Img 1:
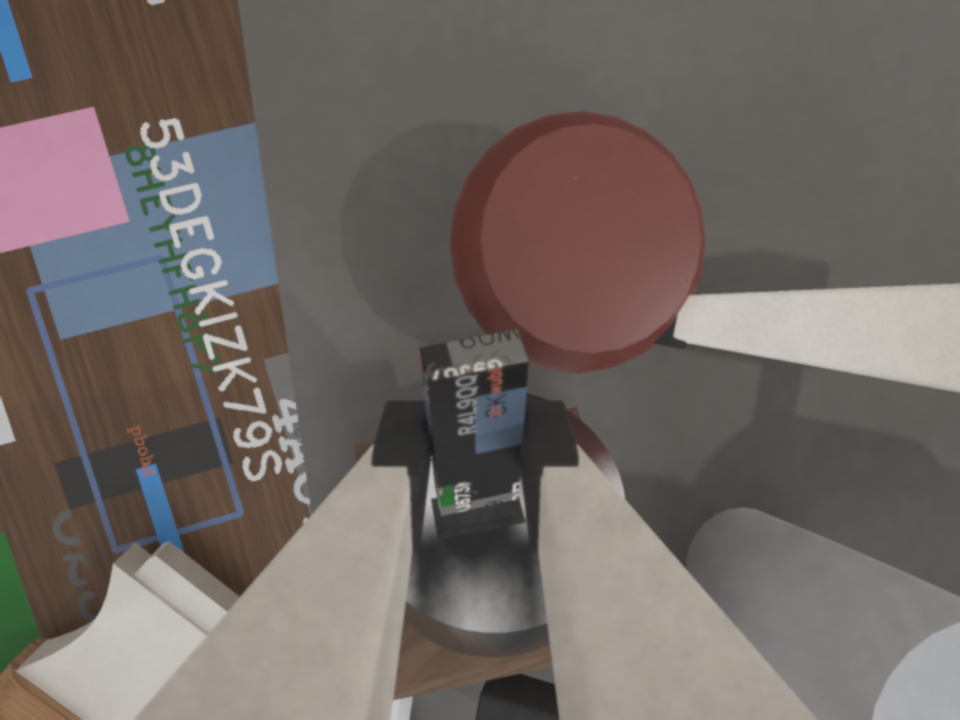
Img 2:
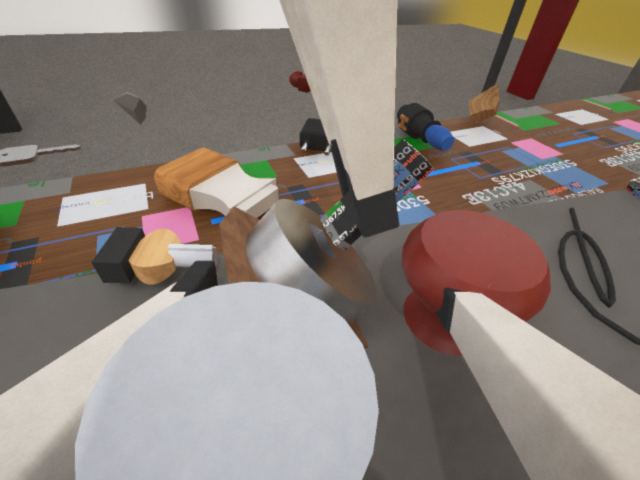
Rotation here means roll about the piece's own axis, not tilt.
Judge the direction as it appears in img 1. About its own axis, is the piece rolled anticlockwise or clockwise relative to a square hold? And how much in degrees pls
13° anticlockwise
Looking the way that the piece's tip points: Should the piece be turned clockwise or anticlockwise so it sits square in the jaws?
Clockwise
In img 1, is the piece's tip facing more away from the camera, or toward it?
Away
